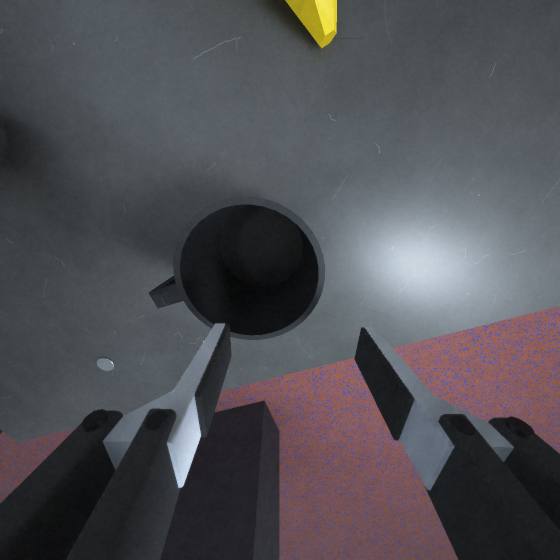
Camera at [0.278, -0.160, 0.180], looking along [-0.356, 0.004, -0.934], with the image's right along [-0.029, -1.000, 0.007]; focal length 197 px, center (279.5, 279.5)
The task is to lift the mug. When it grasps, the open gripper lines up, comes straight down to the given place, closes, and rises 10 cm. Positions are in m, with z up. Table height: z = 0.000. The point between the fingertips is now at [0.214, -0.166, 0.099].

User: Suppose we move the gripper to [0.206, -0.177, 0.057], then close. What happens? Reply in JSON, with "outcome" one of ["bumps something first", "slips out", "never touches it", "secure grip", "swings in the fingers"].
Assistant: {"outcome": "bumps something first"}

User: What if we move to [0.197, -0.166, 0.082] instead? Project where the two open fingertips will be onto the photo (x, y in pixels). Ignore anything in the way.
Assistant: [240, 344] and [343, 347]

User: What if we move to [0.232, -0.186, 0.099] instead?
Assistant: [268, 306] and [402, 310]

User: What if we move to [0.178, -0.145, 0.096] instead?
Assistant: [202, 389] and [311, 391]

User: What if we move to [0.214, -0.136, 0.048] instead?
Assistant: [205, 296] and [290, 299]

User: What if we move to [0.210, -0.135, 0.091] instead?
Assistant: [178, 337] and [294, 339]

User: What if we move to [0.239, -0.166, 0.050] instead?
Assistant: [242, 263] and [334, 266]
